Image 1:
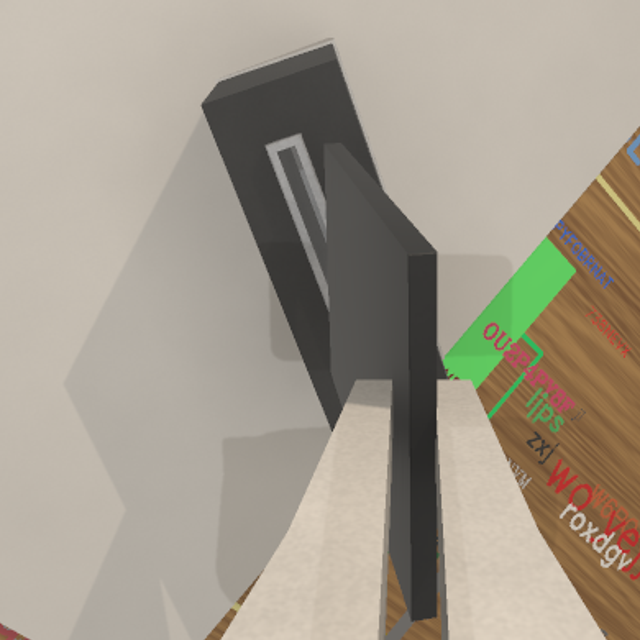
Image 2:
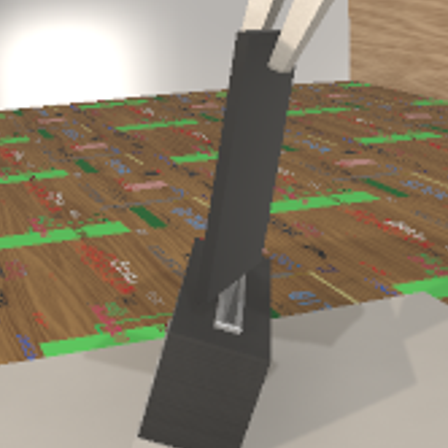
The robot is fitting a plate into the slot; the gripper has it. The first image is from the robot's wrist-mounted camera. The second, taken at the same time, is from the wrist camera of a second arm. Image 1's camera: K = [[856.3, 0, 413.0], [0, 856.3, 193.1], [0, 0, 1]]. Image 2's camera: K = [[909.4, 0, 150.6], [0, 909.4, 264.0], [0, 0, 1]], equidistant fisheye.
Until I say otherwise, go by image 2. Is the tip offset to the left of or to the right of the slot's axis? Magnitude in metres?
left, 0.002 m
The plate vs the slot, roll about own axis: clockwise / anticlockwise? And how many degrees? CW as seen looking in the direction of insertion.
clockwise, 18°
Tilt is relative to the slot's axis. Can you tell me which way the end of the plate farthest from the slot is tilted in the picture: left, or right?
Left
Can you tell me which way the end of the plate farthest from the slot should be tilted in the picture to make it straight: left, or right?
Right
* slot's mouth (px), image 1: (327, 258)
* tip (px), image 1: (335, 261)
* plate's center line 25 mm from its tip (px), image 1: (353, 297)
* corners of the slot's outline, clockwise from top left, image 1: (276, 151), (295, 145), (374, 357), (357, 363)
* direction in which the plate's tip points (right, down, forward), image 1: [-0.23, -0.22, 0.95]
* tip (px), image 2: (230, 280)
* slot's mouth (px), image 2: (232, 292)
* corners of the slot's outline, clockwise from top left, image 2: (230, 264), (241, 267), (235, 325), (222, 321)
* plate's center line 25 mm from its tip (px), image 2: (242, 211)
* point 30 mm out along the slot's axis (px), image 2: (257, 212)
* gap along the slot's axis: 0.004 m
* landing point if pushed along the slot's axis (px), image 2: (227, 290)
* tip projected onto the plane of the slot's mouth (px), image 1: (335, 256)
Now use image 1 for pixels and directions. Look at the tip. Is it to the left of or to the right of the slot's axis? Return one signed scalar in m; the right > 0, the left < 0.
0.002
